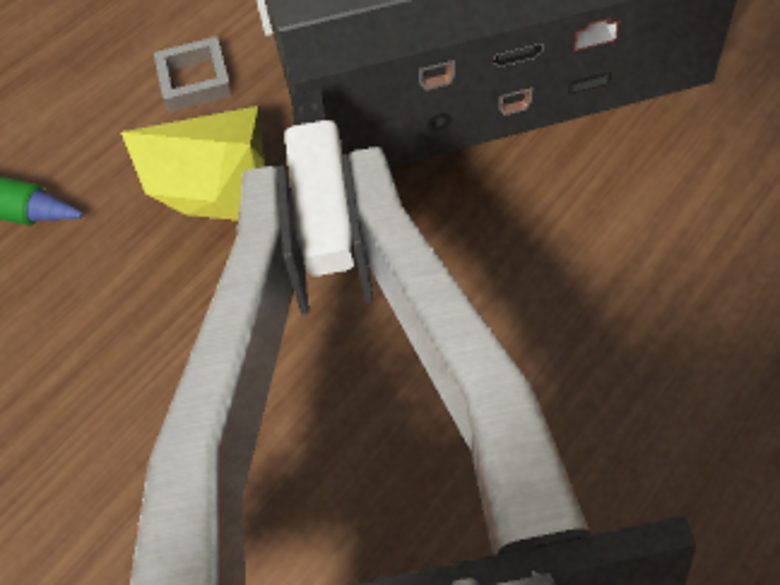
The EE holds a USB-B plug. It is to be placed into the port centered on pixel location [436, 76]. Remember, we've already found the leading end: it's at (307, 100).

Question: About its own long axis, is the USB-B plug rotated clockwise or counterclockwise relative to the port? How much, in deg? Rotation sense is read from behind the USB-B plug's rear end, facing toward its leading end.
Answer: Can't tell exactly from this view: probably between 27° clockwise and 6° counterclockwise. A closer look or another angle would help.

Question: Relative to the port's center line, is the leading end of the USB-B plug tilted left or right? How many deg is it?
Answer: Right, 7°

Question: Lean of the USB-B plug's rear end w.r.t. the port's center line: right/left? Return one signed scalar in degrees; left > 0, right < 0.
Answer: +7

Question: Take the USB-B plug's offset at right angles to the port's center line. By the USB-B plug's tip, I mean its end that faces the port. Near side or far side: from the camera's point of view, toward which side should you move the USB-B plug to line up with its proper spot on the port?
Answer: Far side

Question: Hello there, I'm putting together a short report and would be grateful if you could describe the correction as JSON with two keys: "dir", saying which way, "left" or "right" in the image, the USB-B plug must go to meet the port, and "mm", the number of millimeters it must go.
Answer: {"dir": "right", "mm": 36}

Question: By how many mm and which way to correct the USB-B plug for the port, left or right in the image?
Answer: 36 mm right

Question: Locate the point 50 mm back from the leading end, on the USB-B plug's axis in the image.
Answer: (329, 262)

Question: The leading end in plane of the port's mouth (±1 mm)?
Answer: No

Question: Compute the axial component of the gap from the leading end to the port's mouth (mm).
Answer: 10 mm

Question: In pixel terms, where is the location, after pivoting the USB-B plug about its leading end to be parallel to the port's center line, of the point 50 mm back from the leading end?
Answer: (353, 257)
